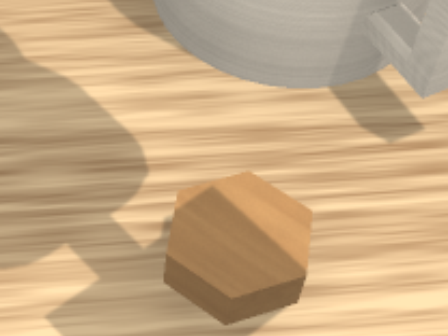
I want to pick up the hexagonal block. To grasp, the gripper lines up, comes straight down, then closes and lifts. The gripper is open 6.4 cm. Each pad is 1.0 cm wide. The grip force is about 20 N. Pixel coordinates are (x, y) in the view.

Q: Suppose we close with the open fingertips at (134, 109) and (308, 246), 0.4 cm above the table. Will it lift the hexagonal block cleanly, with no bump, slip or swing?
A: No
